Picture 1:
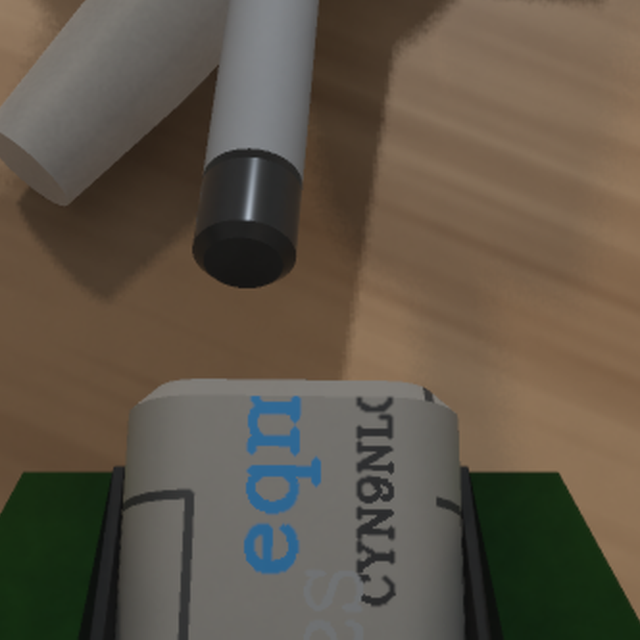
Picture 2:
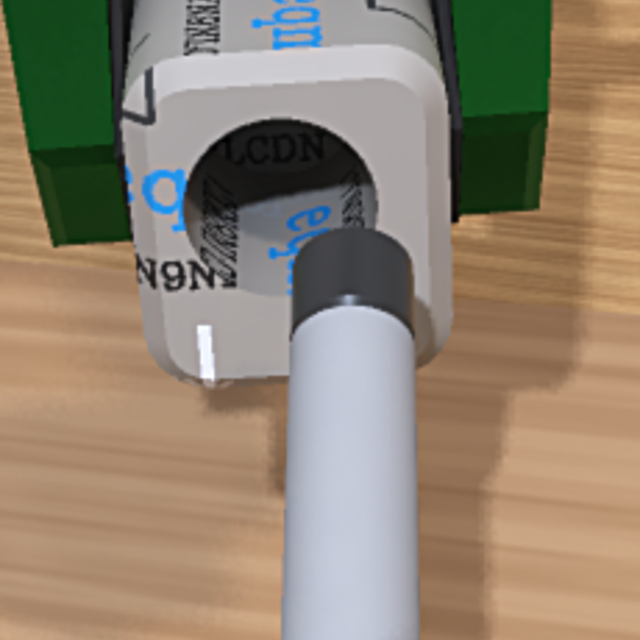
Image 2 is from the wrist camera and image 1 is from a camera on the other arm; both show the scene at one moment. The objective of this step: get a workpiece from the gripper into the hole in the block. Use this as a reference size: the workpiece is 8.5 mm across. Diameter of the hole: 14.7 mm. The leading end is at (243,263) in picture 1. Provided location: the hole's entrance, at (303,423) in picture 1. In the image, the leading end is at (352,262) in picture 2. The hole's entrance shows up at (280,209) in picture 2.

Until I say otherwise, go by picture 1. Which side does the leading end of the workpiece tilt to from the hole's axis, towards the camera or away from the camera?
Towards

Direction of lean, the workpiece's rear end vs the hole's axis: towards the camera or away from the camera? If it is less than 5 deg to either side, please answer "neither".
Away

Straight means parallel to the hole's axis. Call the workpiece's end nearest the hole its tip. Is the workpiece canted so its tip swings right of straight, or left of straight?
Left

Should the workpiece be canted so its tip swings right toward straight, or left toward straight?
Right

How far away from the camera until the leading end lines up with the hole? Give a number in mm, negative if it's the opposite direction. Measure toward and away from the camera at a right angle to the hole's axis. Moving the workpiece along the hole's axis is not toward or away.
2

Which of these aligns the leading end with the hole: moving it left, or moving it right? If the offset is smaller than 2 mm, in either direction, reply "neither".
Right

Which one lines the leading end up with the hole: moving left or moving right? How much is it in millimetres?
5 mm right
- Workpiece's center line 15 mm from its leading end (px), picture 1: (258,130)
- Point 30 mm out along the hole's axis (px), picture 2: (285,414)
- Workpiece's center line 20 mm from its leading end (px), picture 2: (351,474)
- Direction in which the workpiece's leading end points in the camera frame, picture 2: [0.02, -0.77, 0.64]
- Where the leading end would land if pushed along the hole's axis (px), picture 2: (346,184)
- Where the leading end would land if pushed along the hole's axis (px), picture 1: (238,415)
